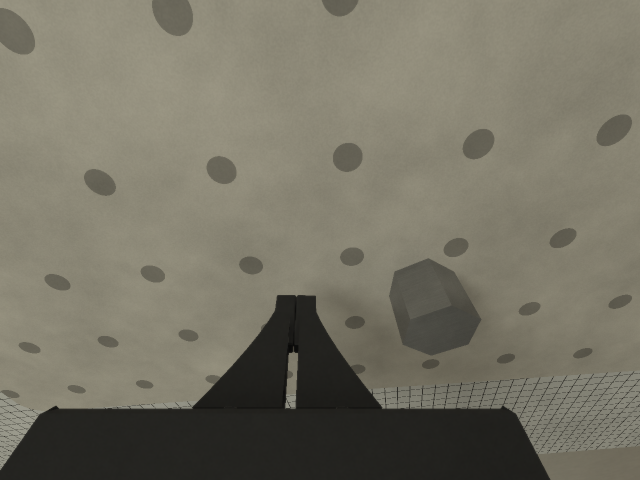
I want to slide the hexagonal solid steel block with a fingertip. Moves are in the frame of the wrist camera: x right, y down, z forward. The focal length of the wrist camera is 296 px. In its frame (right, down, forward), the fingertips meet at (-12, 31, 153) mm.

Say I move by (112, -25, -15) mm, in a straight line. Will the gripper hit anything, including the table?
No

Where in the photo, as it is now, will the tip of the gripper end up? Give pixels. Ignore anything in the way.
(535, 252)

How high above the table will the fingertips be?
24 mm
